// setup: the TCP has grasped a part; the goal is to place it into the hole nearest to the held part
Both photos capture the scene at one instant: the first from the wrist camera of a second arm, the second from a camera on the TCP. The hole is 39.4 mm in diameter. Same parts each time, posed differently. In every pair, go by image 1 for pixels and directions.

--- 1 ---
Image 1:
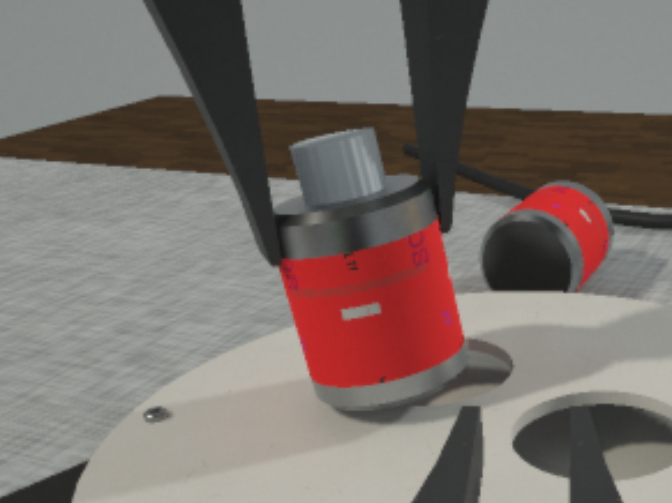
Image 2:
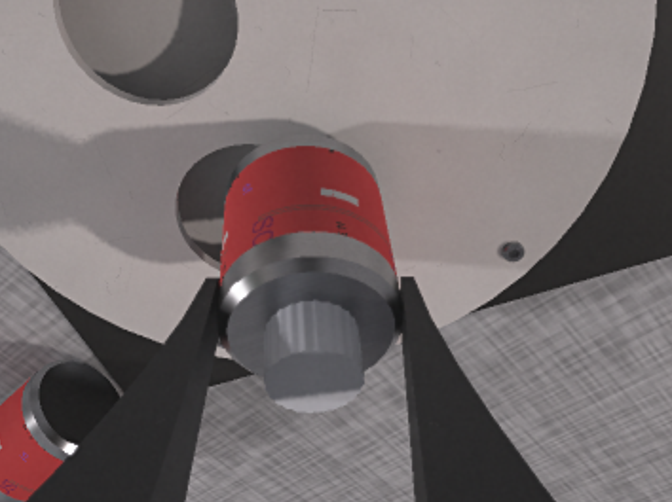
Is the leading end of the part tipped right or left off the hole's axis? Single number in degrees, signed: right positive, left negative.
7.1
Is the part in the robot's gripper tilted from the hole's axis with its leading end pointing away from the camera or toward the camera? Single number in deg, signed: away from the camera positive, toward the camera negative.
-5.6
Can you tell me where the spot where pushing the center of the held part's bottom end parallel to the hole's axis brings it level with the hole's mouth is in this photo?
[395, 393]
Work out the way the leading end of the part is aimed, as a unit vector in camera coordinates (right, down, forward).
[0.19, 0.90, 0.38]

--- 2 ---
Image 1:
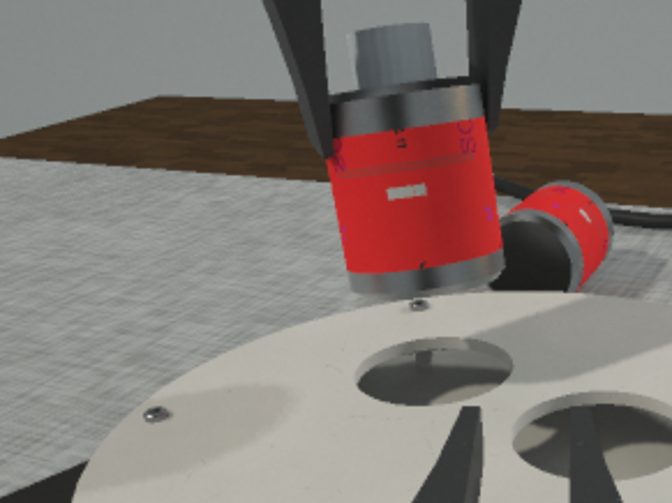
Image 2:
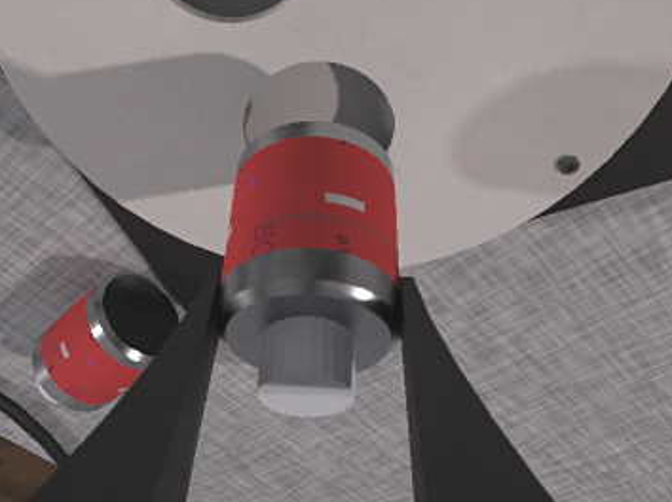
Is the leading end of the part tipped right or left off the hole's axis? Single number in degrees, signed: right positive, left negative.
3.6
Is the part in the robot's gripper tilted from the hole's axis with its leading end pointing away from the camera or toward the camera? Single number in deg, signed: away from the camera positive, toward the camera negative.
-11.1
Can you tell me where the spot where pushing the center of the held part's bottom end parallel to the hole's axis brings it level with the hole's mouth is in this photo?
[438, 372]
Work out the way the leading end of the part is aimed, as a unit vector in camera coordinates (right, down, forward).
[0.14, 0.95, 0.29]

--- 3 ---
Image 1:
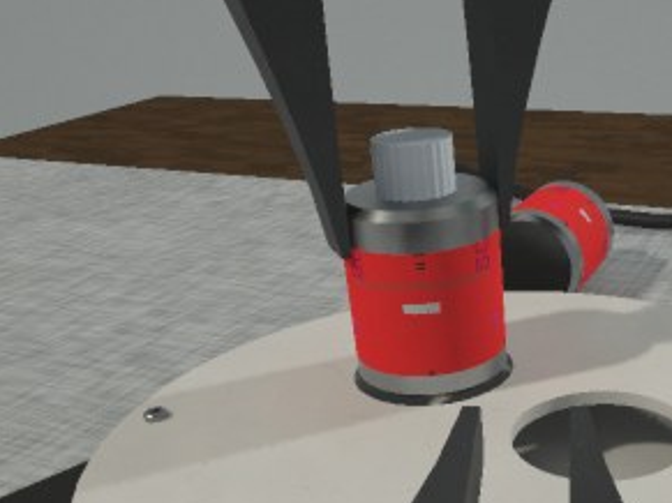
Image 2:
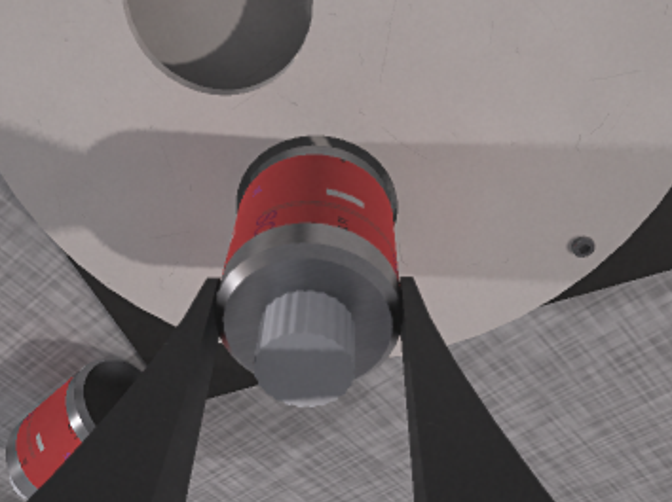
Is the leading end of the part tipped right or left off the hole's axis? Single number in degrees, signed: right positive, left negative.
0.0
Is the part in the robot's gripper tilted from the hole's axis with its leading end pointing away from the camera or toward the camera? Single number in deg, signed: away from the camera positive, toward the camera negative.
0.0
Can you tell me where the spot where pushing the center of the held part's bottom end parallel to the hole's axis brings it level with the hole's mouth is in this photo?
[434, 369]
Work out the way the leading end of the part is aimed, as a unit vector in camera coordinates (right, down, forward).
[0.05, 0.88, 0.46]
